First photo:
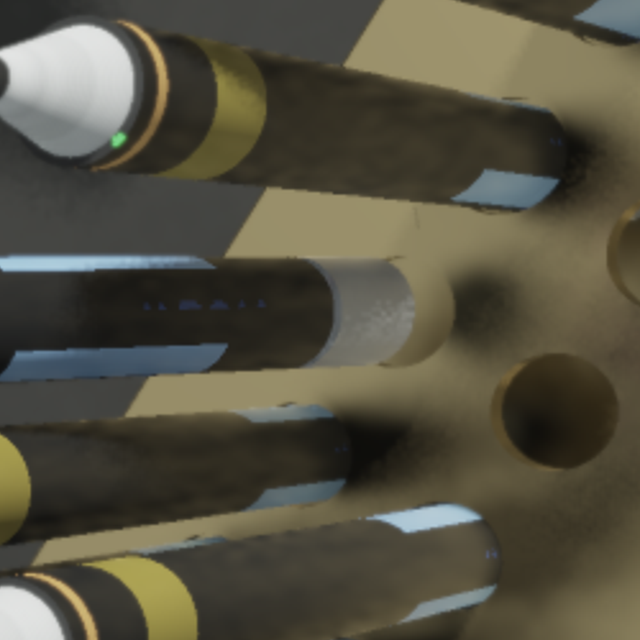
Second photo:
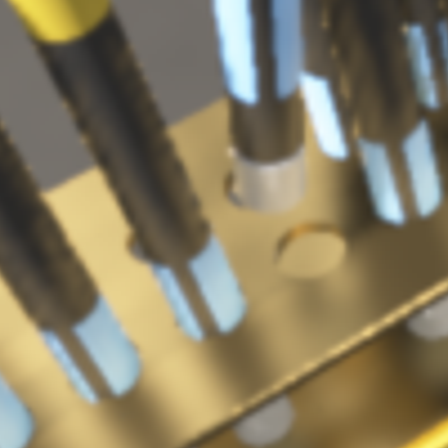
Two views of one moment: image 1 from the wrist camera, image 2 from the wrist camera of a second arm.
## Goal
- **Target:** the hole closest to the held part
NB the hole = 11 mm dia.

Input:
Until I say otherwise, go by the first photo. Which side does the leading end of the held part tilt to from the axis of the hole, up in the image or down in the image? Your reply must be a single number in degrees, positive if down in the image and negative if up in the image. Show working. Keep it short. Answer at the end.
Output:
Leading end at (371, 310)
30 mm back along its center line: (142, 317)
If it were straight, that would be at (211, 309)
The difference has a component of 7.7 px down in the image
At about 12.04 px/mm, that's 7.7 / 12.04 = 0.6 mm
Its tail end leans asin(0.6 / 30) = 1° that way, so its leading end points up in the image
=> -1
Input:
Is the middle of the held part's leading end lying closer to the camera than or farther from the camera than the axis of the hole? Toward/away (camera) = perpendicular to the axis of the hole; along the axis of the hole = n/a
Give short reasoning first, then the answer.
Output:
The first photo: leading end at (371, 310), hole at (396, 312)
The second photo: leading end at (271, 189), hole at (309, 249)
Let g be the gap along the axis, d the offset away from the first photo's camera, and s the offset downward in the first photo
s ≈ -0.1 mm
In the first photo it looks 2.1 mm out along the axis: 0.39 g + 0.92 d = 2.1
In the second photo it looks 9.8 mm out along the axis: 0.66 g - 0.52 d + 0.54 s = 9.8
Solving: g = 12.5 mm, d = -3.0 mm
=> Closer
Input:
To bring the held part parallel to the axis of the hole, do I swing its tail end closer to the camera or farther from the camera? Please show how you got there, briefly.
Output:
If it were straight, the held part would be seen about 23° from end-on
It's seen about 36° from end-on
Its tail end leans 36 - 23 = 13° farther from the camera, so its leading end points closer to the camera
=> Closer
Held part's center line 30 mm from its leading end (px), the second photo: (260, 42)
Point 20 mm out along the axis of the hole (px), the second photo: (277, 159)
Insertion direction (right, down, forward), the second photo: [0.13, 0.58, 0.80]
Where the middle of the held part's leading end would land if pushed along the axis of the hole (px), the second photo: (291, 244)
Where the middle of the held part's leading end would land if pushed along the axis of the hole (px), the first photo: (428, 311)
